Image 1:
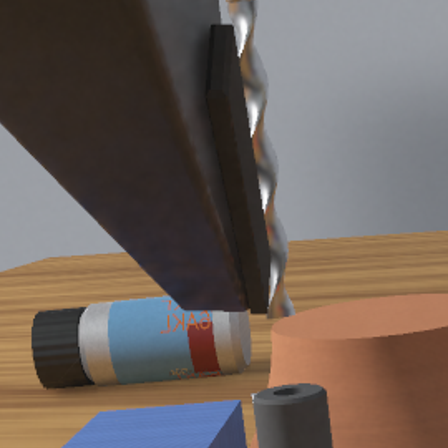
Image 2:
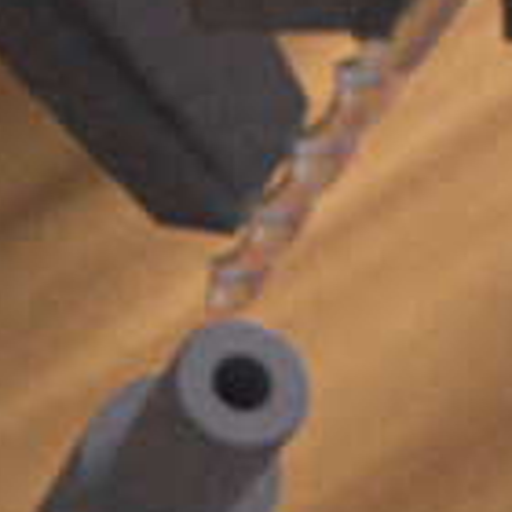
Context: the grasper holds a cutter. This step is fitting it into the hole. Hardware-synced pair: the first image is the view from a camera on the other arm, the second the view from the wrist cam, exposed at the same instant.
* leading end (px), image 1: (281, 316)
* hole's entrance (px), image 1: (289, 391)
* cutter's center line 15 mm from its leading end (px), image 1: (262, 163)
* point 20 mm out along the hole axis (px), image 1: (265, 196)
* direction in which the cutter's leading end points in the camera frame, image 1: [0.12, 0.97, 0.23]
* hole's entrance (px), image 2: (242, 383)
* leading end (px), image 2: (218, 296)
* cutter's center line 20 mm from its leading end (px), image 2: (325, 140)
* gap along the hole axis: 8 mm
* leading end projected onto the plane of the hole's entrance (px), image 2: (182, 352)
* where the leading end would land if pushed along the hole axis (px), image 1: (291, 399)
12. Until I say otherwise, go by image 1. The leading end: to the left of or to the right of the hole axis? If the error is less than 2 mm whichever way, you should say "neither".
neither
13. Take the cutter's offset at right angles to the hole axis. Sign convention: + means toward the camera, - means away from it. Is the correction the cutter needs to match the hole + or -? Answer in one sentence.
The correction is -.
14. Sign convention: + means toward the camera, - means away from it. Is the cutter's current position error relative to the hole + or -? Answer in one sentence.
The error is +.
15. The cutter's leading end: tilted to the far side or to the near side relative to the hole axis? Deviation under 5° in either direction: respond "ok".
ok
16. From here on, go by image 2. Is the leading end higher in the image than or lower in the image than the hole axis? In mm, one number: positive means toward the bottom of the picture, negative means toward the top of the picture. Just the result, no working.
-2
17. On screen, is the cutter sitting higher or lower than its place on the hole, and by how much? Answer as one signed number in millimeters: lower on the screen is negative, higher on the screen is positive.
+2 mm
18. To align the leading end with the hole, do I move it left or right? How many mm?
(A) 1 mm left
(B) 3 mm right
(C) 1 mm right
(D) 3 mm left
B
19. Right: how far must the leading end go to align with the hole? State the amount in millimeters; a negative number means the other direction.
3
